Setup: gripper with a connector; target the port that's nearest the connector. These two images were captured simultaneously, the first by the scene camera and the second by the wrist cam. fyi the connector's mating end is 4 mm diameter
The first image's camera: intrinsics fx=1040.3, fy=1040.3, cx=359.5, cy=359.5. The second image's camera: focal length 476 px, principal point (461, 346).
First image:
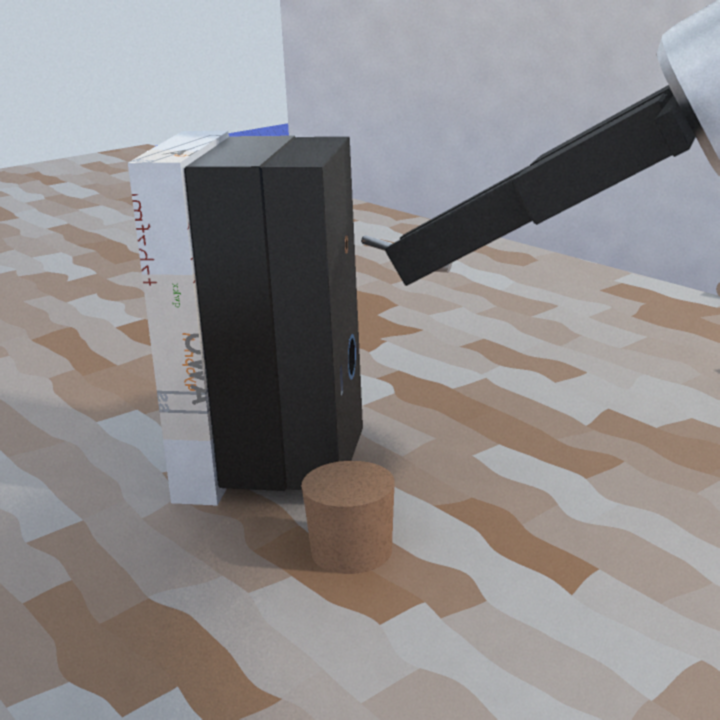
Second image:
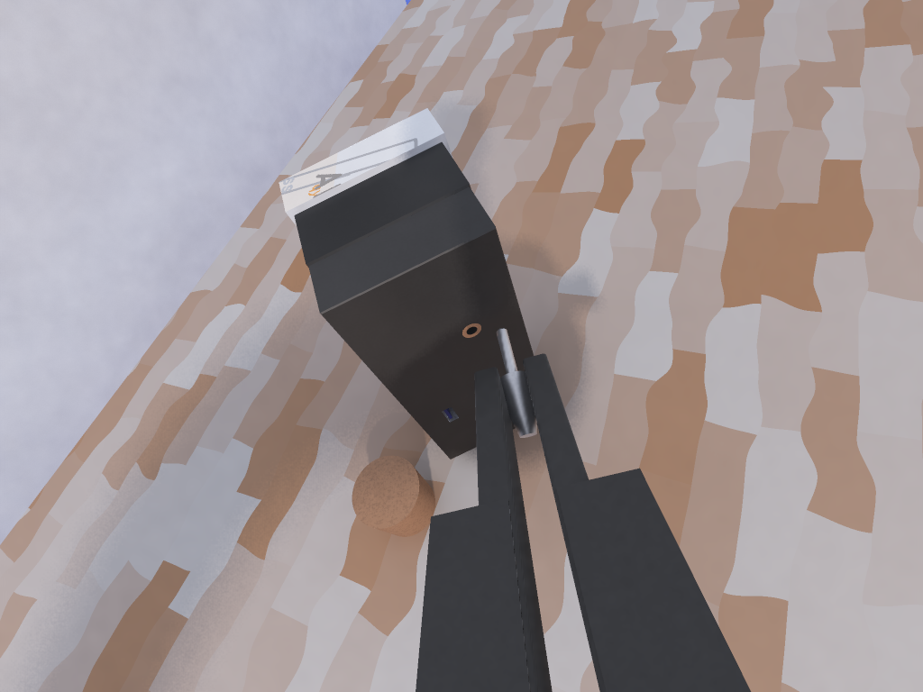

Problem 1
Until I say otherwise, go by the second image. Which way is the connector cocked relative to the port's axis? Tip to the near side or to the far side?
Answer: Near side
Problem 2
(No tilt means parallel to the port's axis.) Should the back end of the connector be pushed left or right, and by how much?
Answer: Right, 13°
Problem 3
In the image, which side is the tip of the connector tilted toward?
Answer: Right
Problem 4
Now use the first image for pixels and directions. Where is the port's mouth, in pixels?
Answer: (346, 244)
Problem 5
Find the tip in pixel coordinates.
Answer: (362, 239)
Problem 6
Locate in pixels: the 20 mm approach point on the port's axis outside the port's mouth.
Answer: (394, 244)
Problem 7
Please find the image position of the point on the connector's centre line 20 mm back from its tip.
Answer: (406, 252)
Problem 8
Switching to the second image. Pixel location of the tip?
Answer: (501, 329)
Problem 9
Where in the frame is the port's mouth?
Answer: (471, 330)
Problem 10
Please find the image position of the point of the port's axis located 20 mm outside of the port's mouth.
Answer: (492, 372)
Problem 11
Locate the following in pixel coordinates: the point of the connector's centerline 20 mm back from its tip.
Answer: (514, 381)
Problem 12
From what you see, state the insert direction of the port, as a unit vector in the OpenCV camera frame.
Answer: [-0.34, -0.73, 0.59]
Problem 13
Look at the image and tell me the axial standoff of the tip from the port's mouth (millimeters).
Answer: 5.1
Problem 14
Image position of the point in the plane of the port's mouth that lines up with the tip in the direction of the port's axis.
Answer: (495, 319)
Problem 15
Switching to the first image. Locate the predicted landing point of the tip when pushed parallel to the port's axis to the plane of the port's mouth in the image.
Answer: (350, 239)
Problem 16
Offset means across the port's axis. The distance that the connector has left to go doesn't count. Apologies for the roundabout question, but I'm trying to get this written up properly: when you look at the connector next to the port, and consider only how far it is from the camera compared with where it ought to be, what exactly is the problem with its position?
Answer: It's too far from the camera
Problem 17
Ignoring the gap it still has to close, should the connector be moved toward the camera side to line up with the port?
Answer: Yes
